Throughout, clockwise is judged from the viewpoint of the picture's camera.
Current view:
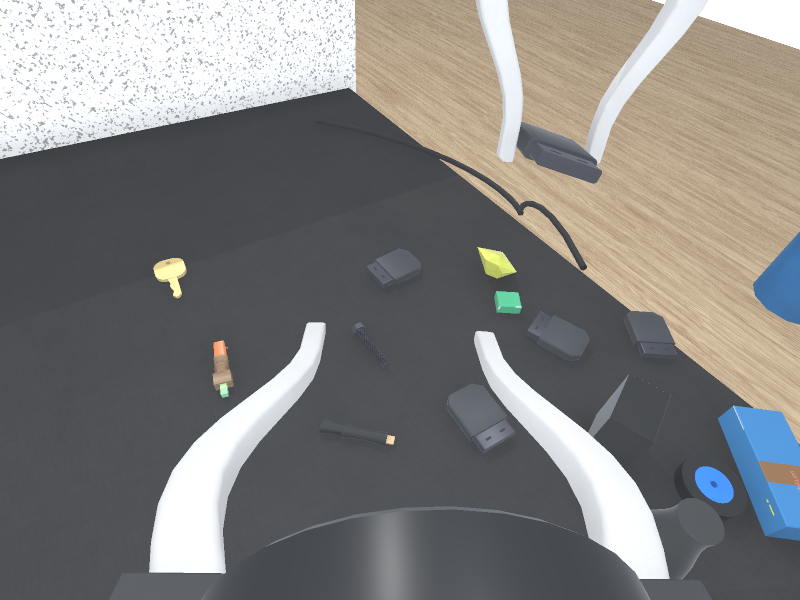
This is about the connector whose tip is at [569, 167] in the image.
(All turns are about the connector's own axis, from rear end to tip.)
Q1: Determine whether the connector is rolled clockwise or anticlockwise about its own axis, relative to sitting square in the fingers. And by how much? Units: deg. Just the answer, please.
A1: Clockwise, 15°
